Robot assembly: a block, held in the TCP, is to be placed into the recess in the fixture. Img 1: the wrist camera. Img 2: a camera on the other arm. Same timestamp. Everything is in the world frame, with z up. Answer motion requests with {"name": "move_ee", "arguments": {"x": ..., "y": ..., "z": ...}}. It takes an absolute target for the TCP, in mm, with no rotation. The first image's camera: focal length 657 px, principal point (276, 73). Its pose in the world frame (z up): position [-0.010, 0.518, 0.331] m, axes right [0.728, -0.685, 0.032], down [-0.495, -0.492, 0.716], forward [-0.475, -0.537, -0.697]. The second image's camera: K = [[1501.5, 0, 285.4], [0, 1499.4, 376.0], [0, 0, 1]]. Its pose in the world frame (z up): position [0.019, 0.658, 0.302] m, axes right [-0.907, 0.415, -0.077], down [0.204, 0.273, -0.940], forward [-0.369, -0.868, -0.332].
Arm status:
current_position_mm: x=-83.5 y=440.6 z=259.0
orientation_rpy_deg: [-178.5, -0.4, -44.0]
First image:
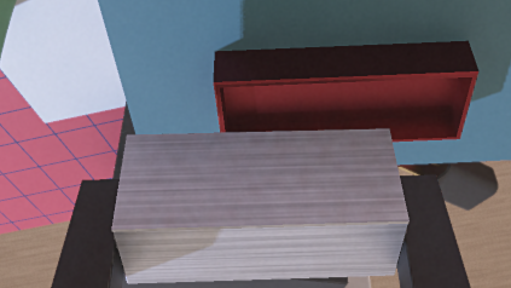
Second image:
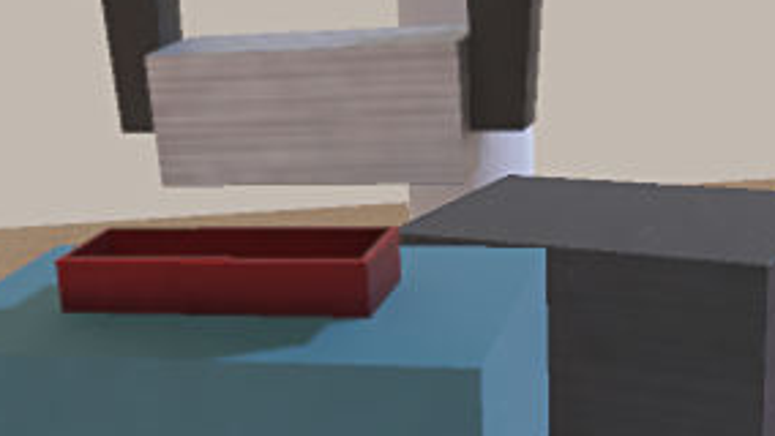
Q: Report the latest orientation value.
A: [-178.5, -0.4, -44.0]
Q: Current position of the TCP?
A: x=-83.5 y=440.6 z=259.0
